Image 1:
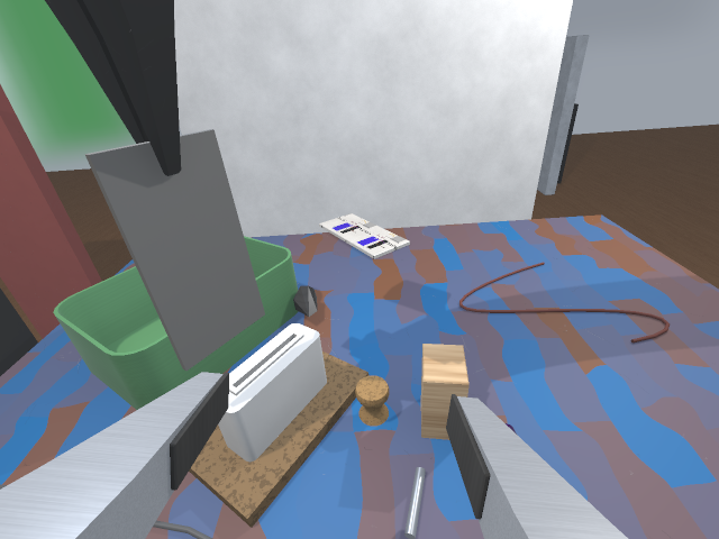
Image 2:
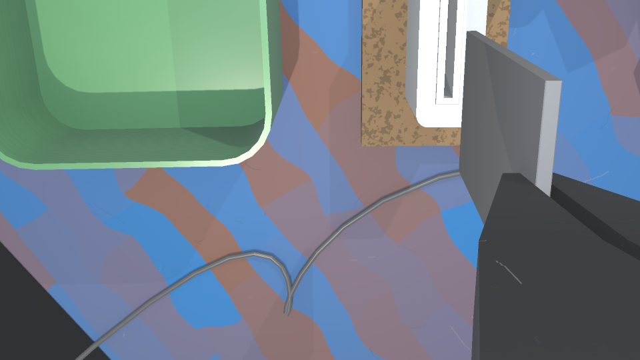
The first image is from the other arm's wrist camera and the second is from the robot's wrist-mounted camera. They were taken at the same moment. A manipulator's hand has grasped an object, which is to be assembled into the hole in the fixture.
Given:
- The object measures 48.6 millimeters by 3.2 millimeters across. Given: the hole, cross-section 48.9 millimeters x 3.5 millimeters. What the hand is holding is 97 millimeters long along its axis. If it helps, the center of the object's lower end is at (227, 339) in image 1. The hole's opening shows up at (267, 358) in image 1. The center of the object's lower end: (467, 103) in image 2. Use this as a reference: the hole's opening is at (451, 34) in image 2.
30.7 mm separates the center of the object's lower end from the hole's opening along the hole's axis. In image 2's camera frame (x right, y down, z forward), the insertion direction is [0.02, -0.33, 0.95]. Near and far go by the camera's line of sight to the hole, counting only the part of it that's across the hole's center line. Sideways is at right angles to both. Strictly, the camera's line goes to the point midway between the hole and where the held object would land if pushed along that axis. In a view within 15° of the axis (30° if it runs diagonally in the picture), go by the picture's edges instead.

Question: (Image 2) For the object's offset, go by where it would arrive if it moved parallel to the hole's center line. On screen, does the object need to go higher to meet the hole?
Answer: Yes
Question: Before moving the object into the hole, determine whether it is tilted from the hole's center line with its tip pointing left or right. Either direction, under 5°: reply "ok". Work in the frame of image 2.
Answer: ok
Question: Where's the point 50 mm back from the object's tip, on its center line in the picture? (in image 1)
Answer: (196, 251)
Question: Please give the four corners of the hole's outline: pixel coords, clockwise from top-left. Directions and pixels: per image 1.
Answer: (232, 385), (293, 333), (297, 335), (236, 387)
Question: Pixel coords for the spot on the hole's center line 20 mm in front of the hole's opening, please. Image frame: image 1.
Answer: (260, 332)
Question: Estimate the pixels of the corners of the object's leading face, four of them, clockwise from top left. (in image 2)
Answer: (466, 30), (476, 30), (467, 170), (458, 170)
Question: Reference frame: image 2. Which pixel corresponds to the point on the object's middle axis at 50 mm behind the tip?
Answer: (495, 141)
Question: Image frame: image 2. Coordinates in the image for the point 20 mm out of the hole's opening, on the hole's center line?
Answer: (461, 40)
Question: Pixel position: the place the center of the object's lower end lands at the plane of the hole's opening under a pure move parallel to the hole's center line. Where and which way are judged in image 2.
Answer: (451, 86)
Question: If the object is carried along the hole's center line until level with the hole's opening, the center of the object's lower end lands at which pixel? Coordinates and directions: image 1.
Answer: (242, 381)
